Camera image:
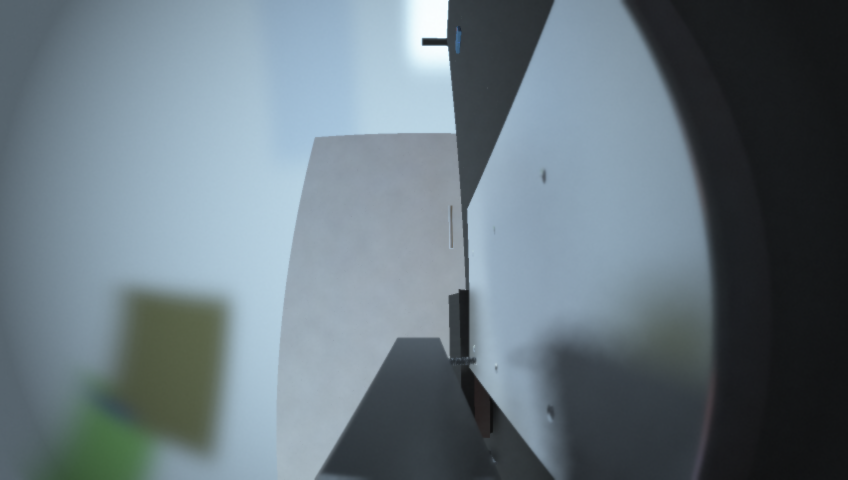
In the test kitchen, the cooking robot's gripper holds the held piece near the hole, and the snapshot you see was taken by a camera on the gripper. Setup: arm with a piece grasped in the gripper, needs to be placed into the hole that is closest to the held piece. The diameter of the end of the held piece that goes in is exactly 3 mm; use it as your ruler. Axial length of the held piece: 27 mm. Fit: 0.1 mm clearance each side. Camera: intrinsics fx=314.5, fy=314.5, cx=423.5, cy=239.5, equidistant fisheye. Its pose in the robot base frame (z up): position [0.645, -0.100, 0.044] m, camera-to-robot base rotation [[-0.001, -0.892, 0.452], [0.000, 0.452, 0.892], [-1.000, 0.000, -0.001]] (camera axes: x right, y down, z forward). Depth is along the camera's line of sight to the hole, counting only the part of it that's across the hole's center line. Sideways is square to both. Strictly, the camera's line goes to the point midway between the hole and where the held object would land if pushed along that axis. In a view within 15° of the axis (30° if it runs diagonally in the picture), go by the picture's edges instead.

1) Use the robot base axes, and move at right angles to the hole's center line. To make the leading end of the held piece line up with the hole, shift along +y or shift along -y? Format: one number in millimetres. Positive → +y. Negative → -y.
-3.8
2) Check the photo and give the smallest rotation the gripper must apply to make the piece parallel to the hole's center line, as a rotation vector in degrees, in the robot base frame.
[0, 0, 0]
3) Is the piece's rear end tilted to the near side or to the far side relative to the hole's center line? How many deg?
Can't tell exactly from this view: somewhere between 15 deg to the near side and 15 deg to the far side. I'd look again from closer, or from another side.
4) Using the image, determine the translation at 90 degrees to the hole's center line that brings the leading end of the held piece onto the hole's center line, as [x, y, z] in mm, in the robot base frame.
[-3.5, -3.8, 0.0]
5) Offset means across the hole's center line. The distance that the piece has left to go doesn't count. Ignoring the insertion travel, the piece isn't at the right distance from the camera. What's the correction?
Bring it closer to the camera.
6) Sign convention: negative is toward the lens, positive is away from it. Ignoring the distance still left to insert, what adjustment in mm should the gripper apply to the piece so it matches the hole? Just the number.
-4.1
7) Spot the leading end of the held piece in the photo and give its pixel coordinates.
(476, 360)
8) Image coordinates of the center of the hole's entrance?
(496, 368)
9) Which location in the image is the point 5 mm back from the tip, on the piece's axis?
(463, 361)
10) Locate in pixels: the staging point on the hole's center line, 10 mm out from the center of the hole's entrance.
(469, 369)
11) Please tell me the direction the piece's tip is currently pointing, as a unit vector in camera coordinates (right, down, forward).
[1.00, 0.00, 0.00]
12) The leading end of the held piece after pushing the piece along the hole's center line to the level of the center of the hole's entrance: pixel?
(493, 359)
